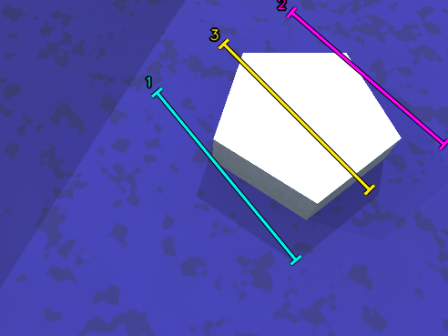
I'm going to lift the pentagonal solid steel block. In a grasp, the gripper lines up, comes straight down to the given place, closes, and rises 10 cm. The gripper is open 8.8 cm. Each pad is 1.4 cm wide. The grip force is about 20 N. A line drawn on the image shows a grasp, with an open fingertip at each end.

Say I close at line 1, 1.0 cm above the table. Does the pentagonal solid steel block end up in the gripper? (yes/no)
no
